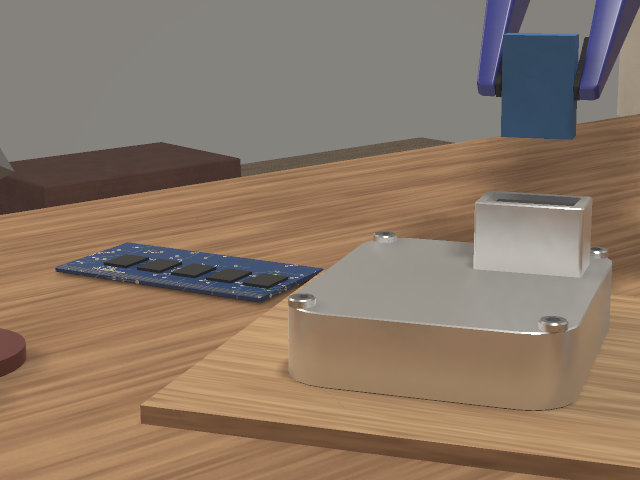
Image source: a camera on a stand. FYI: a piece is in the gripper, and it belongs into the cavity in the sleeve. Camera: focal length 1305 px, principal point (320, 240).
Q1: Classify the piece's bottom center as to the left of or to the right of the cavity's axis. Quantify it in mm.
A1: 0.6 mm right
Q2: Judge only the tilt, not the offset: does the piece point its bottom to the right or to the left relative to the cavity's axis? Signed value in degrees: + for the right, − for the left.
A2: 0
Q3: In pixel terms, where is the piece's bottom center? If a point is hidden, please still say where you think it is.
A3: (538, 136)
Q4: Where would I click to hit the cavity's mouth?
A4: (534, 199)
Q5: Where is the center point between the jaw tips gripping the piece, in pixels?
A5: (536, 92)
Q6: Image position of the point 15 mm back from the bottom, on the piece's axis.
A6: (539, 80)
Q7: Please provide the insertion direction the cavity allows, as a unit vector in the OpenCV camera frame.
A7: [0.01, 0.97, 0.23]
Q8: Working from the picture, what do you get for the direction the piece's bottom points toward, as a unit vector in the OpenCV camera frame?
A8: [0.01, 0.97, 0.23]
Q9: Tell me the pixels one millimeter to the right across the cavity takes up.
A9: 3.7
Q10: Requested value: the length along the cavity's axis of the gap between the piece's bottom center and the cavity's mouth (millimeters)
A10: 17.2
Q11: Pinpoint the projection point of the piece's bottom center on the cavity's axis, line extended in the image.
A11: (536, 136)
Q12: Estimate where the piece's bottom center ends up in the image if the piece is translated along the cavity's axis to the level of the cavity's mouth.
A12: (536, 199)
